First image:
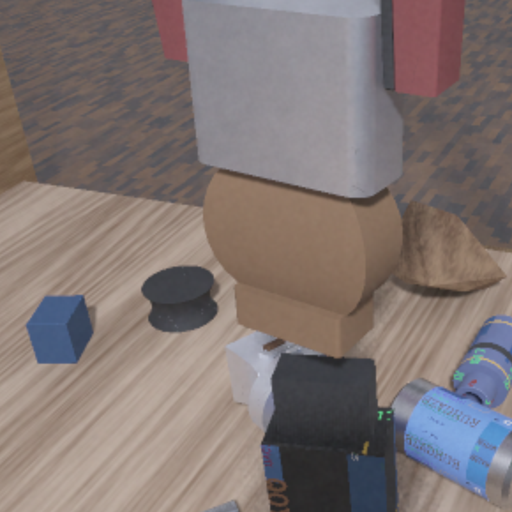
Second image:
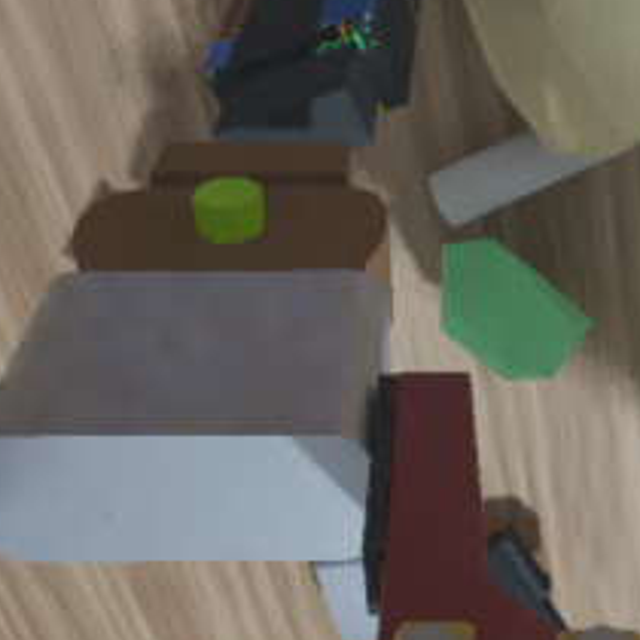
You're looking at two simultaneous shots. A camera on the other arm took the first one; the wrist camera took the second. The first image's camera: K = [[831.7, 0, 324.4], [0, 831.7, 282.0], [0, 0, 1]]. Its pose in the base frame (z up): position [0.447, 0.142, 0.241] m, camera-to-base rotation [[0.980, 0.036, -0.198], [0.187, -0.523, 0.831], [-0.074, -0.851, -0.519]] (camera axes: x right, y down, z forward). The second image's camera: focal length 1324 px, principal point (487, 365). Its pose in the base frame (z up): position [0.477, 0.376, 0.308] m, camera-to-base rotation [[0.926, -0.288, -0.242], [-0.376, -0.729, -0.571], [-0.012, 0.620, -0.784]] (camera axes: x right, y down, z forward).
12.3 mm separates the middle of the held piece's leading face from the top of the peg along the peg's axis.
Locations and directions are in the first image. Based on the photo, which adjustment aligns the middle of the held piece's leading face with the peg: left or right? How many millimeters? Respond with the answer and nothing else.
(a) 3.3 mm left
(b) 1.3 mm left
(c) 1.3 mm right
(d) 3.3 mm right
d

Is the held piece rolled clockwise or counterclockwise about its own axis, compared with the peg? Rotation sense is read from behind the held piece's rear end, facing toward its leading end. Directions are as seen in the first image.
Clockwise

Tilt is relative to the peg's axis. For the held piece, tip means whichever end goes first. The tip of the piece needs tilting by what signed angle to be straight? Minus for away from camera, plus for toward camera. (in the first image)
-2°

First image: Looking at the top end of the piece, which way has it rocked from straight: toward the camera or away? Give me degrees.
Away from the camera, 2°

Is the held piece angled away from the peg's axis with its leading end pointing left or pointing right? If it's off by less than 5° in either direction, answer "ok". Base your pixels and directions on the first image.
ok

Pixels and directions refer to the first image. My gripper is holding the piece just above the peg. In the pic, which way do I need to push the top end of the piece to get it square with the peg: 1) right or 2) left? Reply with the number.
2

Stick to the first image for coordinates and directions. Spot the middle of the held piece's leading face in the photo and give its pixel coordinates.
(304, 325)

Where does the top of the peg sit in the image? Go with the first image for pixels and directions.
(323, 368)

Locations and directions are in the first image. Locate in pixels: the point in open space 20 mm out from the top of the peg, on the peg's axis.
(316, 297)

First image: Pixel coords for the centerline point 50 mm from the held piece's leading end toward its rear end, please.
(295, 113)

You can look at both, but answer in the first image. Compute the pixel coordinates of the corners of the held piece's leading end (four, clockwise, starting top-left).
(235, 324), (274, 295), (375, 327), (339, 360)

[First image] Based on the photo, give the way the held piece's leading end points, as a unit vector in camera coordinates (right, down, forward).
[0.03, 0.87, 0.49]

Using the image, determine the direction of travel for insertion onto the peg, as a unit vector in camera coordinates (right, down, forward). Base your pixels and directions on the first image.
[0.07, 0.85, 0.52]

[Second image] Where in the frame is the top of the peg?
(291, 139)

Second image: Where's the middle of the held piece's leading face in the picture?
(262, 187)

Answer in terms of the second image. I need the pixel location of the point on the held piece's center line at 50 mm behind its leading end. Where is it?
(207, 381)

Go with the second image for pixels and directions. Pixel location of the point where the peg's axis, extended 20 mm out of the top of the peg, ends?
(274, 206)

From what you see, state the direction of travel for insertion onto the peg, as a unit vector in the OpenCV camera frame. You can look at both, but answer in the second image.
[0.01, -0.62, 0.78]

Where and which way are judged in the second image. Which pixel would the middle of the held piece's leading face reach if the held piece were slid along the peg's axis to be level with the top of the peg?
(273, 147)

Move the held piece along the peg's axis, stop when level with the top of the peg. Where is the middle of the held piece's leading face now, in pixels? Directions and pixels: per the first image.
(309, 368)
